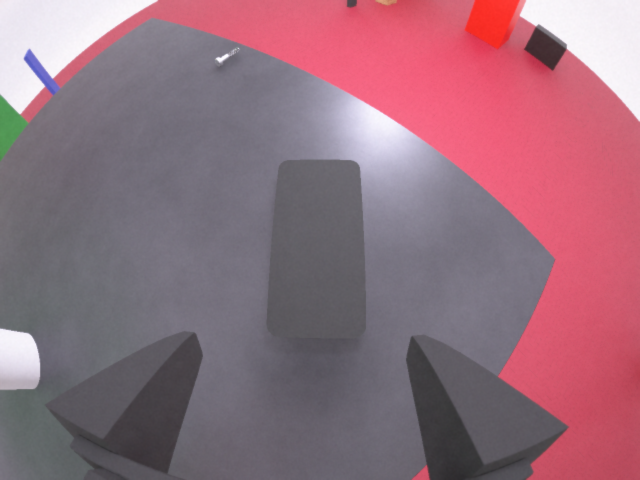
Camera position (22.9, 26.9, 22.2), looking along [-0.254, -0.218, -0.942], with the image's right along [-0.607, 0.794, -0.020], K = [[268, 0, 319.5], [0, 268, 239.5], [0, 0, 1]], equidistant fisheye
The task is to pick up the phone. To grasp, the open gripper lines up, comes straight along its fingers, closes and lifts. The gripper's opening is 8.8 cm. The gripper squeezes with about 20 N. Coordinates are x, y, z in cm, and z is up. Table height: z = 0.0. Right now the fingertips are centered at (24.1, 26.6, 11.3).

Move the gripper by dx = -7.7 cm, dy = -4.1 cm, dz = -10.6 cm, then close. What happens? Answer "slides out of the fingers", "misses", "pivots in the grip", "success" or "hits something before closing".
hits something before closing

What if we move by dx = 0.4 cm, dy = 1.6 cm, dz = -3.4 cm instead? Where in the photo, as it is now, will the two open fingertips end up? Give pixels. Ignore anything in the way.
(243, 366) and (408, 366)

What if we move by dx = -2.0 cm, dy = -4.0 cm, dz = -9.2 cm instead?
(231, 287) and (344, 289)

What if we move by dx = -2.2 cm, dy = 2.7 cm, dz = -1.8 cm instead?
(285, 345) and (462, 335)

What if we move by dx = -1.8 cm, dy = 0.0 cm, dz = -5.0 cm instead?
(253, 318) and (400, 317)

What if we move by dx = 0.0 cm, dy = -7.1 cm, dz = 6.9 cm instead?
(19, 188) and (215, 144)

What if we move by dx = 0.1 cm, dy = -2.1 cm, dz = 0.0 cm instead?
(168, 314) and (367, 321)

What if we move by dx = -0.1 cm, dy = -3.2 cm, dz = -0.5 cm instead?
(162, 295) and (345, 302)

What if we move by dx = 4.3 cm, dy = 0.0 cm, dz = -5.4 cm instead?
(200, 388) and (339, 398)
